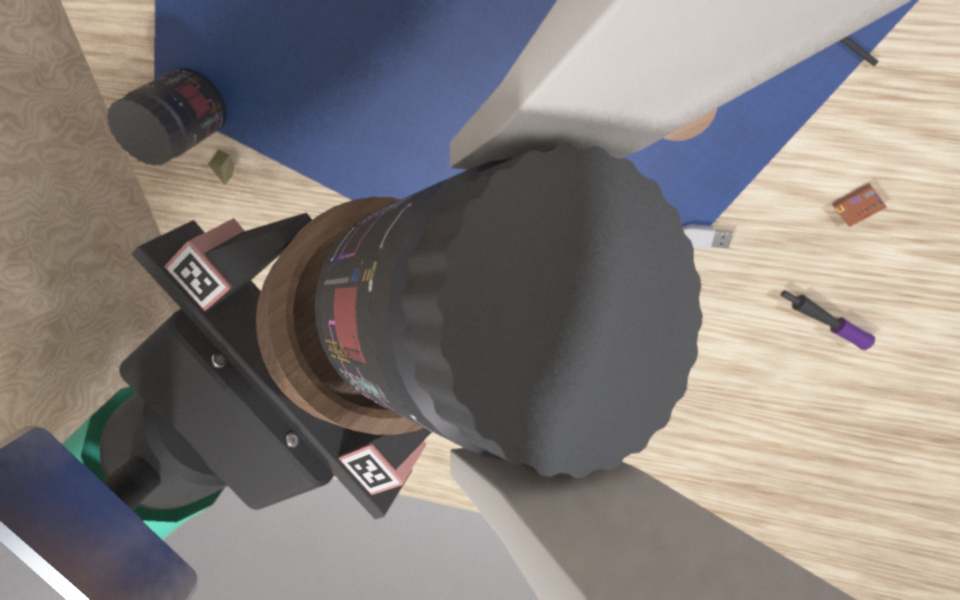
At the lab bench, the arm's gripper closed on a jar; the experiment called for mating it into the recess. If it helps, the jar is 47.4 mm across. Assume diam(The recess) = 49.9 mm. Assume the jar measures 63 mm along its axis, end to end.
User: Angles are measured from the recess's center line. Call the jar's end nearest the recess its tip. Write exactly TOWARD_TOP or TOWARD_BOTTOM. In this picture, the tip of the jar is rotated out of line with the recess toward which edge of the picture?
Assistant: TOWARD_TOP

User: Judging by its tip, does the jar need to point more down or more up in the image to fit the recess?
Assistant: down
